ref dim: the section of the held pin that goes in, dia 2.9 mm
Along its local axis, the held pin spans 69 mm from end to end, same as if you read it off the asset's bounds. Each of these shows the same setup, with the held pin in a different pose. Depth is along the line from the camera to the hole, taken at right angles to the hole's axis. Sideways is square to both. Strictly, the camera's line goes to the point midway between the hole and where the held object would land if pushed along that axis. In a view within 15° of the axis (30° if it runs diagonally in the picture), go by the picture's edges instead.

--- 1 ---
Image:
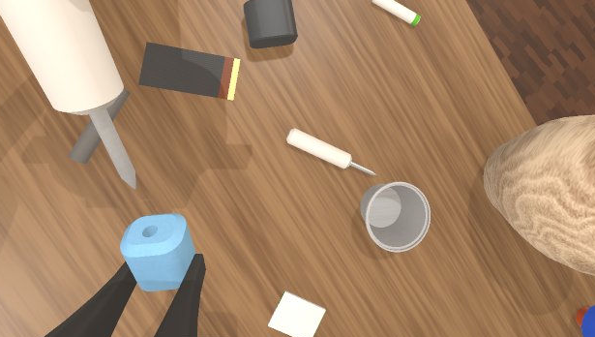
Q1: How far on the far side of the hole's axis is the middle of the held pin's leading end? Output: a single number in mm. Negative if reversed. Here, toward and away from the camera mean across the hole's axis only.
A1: 1
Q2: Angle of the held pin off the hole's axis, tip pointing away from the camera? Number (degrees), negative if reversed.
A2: -1.7
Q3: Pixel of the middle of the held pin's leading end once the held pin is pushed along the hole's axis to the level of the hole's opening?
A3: (151, 227)
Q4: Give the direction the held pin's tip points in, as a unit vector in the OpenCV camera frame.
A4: [0.02, 0.82, 0.57]
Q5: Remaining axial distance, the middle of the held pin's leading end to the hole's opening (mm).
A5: 14 mm

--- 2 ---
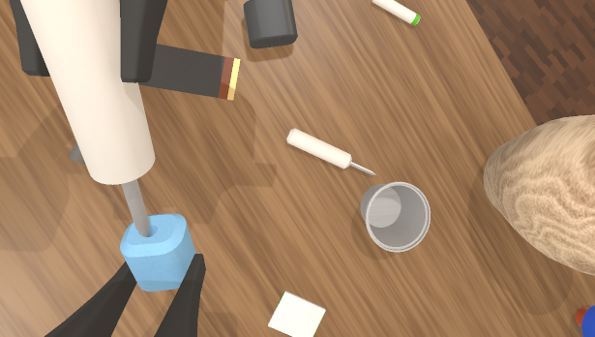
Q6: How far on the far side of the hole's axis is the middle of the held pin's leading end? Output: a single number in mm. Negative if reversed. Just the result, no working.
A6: -1
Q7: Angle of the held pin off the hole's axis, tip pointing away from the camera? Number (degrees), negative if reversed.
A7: 4.4
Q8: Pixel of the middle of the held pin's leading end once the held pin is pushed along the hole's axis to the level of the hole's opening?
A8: (146, 236)
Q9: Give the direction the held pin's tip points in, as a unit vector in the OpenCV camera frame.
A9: [-0.12, 0.80, 0.59]
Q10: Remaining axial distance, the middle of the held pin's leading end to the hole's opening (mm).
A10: 0 mm

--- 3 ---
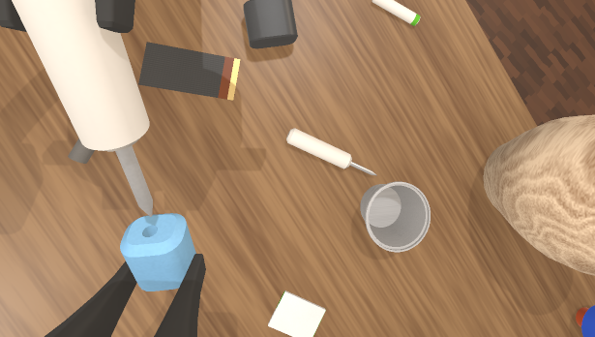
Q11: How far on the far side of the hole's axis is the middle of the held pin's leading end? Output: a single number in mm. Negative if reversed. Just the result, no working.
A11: -3
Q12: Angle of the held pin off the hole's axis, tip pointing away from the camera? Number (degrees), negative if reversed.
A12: 0.0
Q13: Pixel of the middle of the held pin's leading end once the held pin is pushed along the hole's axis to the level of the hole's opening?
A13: (159, 236)
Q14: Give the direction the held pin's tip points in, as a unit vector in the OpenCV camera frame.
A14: [-0.03, 0.82, 0.57]
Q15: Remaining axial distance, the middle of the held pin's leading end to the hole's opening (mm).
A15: 8 mm

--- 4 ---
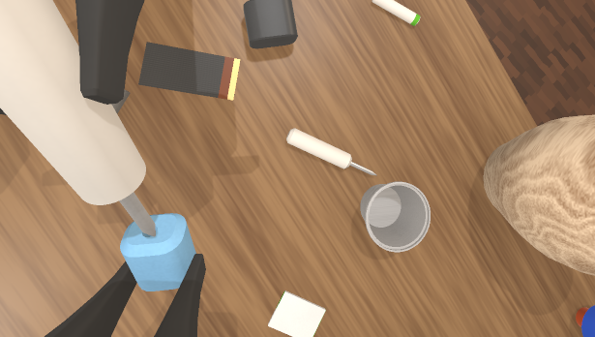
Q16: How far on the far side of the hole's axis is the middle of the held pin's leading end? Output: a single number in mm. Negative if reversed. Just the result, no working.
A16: -3
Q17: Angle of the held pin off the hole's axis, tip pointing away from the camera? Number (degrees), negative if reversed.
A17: 9.3
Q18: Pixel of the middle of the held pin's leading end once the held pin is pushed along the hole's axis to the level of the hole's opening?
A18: (155, 238)
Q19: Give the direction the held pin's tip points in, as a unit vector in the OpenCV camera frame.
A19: [-0.04, 0.69, 0.72]
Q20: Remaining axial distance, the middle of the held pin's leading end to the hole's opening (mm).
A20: 1 mm

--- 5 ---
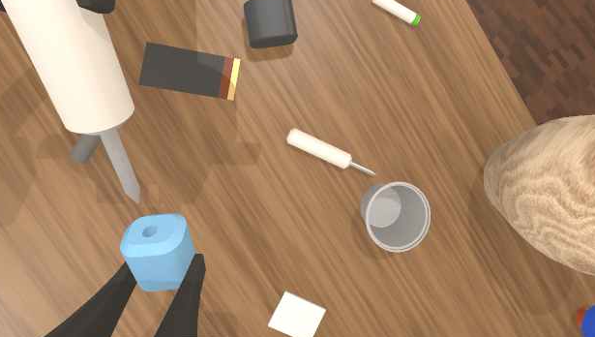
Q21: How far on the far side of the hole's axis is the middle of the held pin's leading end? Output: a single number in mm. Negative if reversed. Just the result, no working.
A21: 0
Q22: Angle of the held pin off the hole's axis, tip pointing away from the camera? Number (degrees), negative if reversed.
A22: 0.0
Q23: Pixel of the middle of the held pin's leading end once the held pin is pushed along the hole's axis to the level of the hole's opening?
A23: (150, 231)
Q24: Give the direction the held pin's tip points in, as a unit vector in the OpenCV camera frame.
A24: [-0.03, 0.82, 0.57]
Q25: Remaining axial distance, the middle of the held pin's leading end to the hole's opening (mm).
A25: 10 mm
